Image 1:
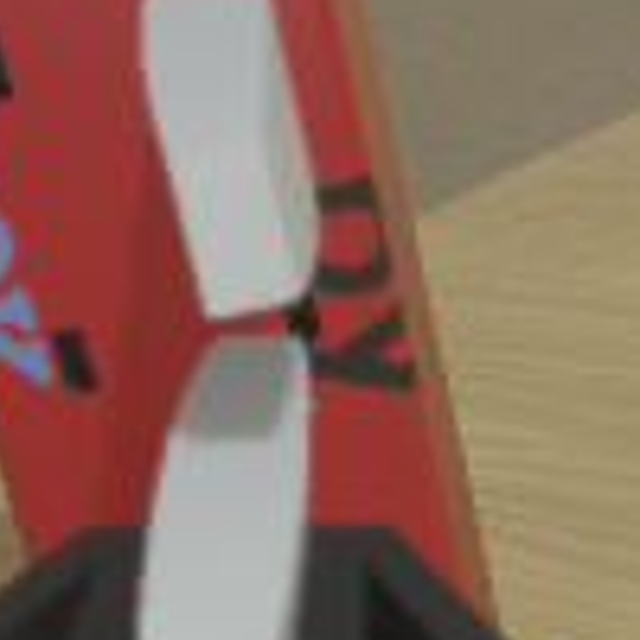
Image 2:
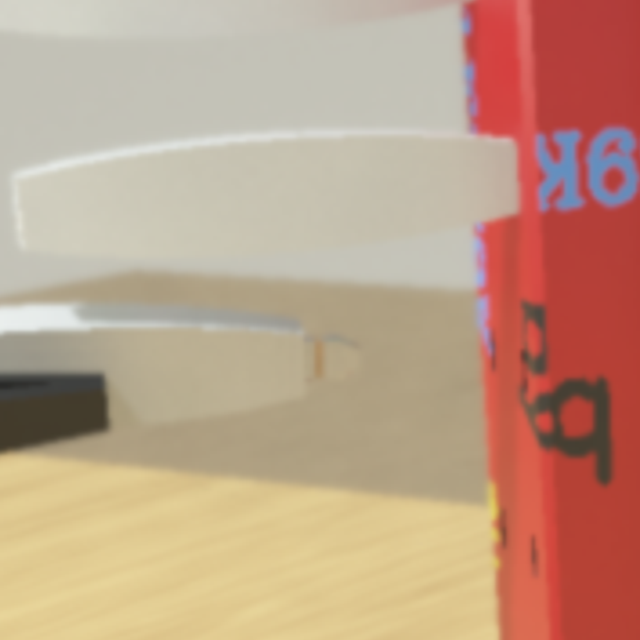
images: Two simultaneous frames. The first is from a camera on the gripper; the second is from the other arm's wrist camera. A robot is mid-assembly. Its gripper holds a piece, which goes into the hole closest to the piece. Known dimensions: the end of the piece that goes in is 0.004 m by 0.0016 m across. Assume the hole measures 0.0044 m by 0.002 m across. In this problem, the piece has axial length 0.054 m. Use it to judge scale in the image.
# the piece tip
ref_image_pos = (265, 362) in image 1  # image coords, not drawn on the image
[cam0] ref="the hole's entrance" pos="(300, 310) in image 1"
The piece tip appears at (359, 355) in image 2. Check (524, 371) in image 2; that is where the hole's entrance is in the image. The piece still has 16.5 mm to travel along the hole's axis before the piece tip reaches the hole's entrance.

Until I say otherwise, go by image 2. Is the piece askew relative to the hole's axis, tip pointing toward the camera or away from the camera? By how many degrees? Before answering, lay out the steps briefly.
If it were straight, the piece would be seen about 80° from end-on
It's seen about 83° from end-on
Its tail end leans 83 - 80 = 3° away from the camera, so its tip points toward the camera
So: toward, 3 deg

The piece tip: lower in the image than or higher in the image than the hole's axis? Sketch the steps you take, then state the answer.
Tip at (359, 355), hole at (524, 371)
Gap along the axis ≈ 16.5 mm
Pushed straight in, it lands at (518, 341)
Its miss has a component of 30.4 px up in the image
Scale that way ≈ 10.3 px/mm
Offset = 30.4 / 10.3 = 3.0 mm
So: higher

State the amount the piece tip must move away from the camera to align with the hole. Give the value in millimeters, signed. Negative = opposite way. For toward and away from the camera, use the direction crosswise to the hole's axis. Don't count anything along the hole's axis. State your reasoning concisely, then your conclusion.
Image 2: tip at (359, 355), hole at (524, 371)
Image 1: tip at (265, 362), hole at (300, 310)
Let g be the gap along the axis, d the offset away from image 2's camera, and s the offset downward in image 2
s ≈ -3.0 mm
In image 2 it looks 16.5 mm out along the axis: 0.97 g + 0.22 d = 16.5
In image 1 it looks -2.2 mm across the axis (right is positive): -0.96 d + 0.27 s = -2.2
Solving: g = 16.7 mm, d = 1.4 mm
So: -1.4

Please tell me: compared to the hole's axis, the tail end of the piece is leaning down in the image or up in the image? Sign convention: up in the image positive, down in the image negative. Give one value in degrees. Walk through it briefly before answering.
Tip at (359, 355)
30 mm back along its center line: (58, 368)
If it were straight, that would be at (60, 381)
The difference has a component of 14.2 px up in the image
At about 10.68 px/mm, that's 14.2 / 10.68 = 1.3 mm
Its tail end leans asin(1.3 / 30) = 2° that way, so its tip points down in the image
So: 2
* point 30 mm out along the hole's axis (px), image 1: (321, 488)
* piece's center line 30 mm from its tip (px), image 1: (234, 570)
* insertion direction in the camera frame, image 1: [-0.06, -0.42, 0.90]
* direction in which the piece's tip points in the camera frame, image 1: [0.00, -0.41, 0.91]
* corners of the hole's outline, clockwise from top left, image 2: (520, 347), (525, 350), (527, 395), (523, 392)
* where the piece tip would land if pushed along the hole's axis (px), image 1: (259, 277)
